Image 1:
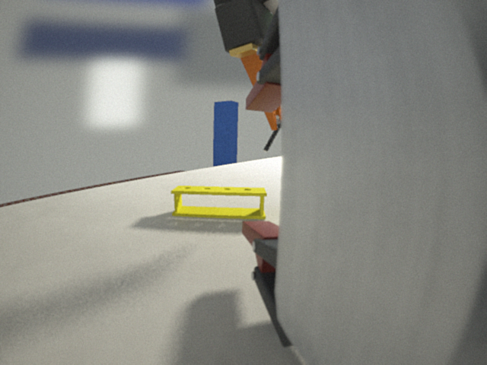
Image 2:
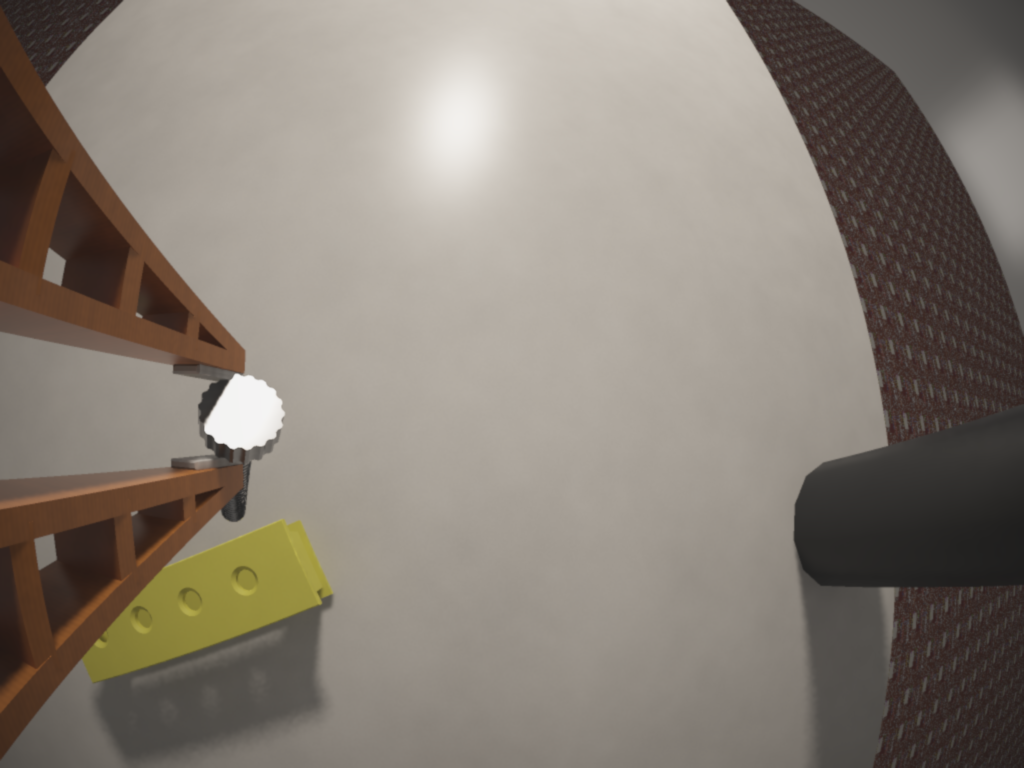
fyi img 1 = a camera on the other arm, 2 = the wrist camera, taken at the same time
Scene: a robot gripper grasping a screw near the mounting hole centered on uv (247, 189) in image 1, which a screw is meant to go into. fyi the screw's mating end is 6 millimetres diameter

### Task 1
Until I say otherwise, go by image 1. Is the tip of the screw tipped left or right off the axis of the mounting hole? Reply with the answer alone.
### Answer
Left

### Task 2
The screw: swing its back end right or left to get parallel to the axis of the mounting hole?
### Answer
Left

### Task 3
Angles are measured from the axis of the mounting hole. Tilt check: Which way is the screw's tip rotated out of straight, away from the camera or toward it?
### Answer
The tip is rotated 16° toward the camera.

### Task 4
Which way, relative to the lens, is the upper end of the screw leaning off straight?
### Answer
Away from the lens

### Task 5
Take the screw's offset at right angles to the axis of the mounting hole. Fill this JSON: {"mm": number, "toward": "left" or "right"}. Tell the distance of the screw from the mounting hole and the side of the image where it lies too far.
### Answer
{"mm": 18.0, "toward": "right"}

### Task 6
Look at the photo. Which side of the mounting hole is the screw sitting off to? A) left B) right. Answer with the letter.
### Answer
B

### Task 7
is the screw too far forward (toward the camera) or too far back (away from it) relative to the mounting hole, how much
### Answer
too far back, 15.4 mm

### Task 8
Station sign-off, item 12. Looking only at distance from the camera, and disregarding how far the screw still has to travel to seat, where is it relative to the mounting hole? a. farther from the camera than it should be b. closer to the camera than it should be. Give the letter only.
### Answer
a
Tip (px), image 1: [265, 151]
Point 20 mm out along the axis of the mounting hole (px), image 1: [247, 170]
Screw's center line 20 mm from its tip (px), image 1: [273, 136]
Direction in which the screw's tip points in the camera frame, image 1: [-0.49, 0.87, -0.06]
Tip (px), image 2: [233, 510]
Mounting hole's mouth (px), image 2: [244, 580]
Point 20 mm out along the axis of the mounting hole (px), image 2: [221, 588]
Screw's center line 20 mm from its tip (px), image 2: [235, 467]
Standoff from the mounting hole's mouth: 39.9 mm
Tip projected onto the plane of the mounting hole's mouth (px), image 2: [277, 515]
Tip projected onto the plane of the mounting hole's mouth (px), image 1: [263, 187]

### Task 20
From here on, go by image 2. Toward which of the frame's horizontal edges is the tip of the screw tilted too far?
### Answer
Toward the bottom edge
